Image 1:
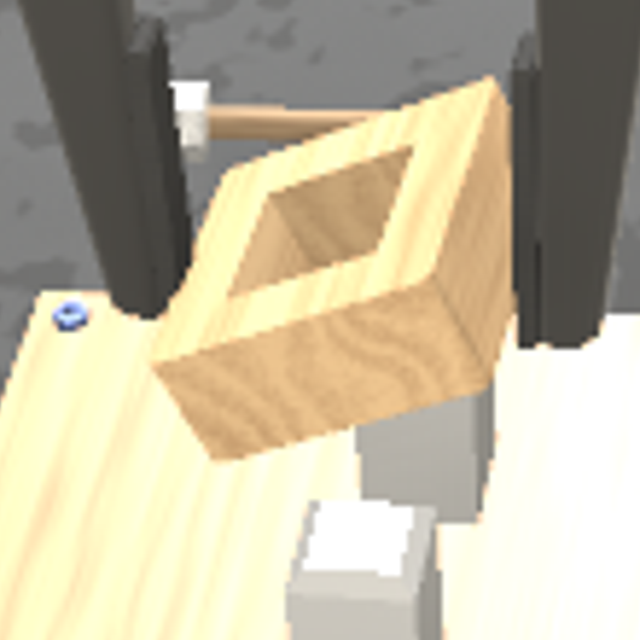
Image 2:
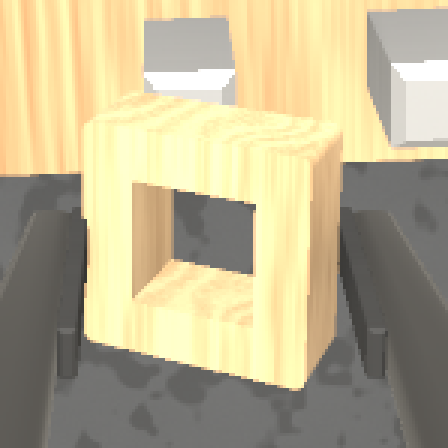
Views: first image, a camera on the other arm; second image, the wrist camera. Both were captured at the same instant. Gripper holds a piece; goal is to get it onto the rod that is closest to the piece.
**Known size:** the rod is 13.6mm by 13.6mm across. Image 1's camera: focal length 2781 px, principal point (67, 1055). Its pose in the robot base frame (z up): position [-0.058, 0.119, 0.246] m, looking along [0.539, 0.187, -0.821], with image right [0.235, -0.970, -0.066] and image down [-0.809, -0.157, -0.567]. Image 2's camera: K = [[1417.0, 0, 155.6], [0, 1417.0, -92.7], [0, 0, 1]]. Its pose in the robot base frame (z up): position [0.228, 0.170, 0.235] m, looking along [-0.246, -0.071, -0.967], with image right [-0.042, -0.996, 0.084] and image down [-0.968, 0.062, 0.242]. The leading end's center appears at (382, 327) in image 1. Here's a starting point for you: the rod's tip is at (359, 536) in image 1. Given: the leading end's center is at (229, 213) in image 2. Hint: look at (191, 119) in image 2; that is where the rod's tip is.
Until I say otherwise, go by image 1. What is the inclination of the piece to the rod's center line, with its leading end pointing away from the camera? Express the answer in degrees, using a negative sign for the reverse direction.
-9
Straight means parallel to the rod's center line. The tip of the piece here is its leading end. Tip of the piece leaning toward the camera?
Yes
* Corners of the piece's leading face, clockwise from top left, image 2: (126, 88), (343, 123), (335, 342), (125, 295)
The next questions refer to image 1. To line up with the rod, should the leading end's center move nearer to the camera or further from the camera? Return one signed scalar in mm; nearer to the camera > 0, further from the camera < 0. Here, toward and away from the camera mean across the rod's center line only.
-2
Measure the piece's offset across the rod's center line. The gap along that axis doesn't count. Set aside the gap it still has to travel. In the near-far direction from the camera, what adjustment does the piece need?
Move it farther from the camera.
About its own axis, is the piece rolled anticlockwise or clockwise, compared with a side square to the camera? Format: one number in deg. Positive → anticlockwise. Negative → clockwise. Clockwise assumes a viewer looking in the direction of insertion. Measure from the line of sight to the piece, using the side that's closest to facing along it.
-30
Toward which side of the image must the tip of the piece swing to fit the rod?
Left
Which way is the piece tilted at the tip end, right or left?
Right
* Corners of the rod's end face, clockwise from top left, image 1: (322, 500), (413, 506), (398, 572), (304, 566)
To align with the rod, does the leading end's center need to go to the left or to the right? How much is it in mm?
Left, 4 mm
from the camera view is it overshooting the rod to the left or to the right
to the right
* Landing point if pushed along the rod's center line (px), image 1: (398, 547)
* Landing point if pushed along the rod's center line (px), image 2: (219, 126)
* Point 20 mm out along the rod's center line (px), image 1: (346, 385)
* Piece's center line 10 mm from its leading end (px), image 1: (333, 243)
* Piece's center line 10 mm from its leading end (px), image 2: (199, 245)
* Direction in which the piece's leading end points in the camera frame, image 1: [0.51, 0.61, 0.60]
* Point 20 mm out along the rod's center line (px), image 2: (194, 178)
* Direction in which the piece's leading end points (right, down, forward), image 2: [0.41, -0.20, 0.89]
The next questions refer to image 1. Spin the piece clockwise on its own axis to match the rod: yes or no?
No
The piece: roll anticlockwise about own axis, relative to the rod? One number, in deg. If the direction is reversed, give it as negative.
-2
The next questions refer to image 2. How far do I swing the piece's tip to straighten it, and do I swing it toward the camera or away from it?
4°, toward the camera
